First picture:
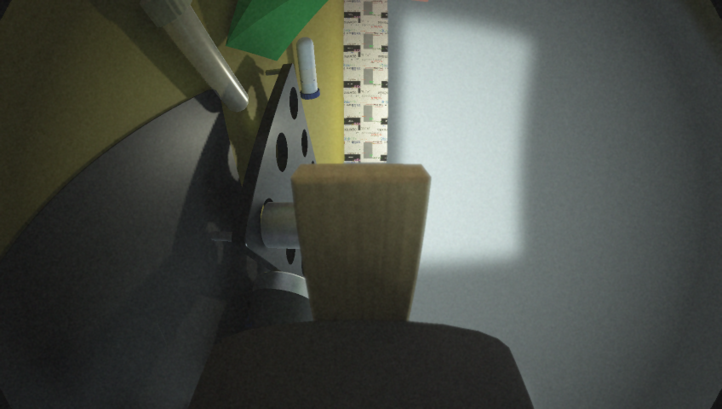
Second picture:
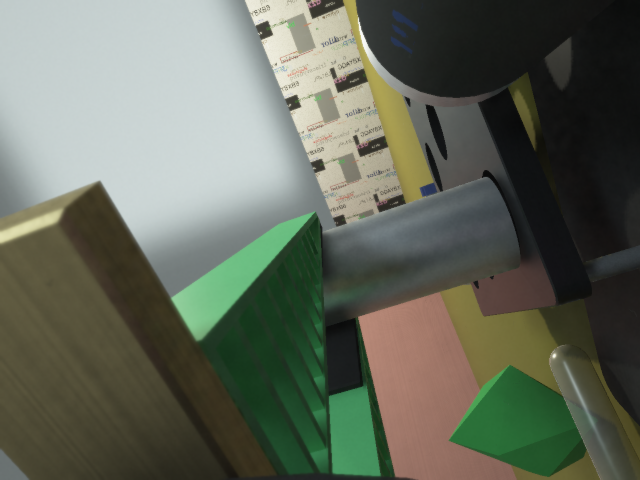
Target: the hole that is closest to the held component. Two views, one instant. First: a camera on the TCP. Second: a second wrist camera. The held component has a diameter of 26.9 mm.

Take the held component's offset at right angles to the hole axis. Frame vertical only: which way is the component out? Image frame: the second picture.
Toward the bottom
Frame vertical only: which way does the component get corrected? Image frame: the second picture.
Toward the top
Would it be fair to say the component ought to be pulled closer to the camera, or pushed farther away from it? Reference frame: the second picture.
pushed
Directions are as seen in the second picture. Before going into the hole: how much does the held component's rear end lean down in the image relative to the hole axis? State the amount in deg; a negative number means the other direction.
0.0
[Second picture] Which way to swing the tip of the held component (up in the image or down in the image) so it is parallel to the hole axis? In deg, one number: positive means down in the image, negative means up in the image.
0.0
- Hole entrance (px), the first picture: (269, 221)
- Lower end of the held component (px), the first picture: (269, 224)
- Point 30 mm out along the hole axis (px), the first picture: (317, 222)
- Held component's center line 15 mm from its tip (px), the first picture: (293, 225)
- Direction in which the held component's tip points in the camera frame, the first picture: [-1.00, 0.00, 0.00]
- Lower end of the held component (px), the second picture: (500, 222)
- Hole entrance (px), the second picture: (500, 216)
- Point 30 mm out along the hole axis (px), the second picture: (399, 248)
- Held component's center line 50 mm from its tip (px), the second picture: (332, 276)
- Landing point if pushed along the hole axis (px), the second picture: (504, 221)
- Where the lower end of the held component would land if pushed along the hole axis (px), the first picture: (267, 224)
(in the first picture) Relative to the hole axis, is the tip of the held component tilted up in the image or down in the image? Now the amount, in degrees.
0.0 deg
